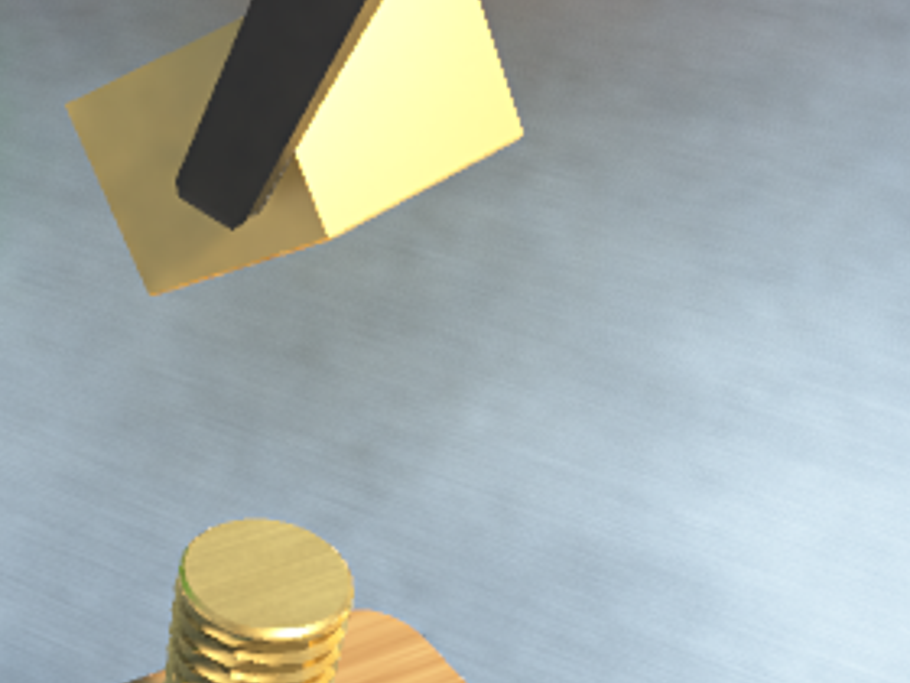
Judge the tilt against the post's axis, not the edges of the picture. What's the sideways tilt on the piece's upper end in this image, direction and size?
Left, 31°
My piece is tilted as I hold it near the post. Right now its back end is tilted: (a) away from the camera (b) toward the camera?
a
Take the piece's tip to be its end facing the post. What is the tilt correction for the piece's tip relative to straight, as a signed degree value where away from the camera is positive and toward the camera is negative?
+16°
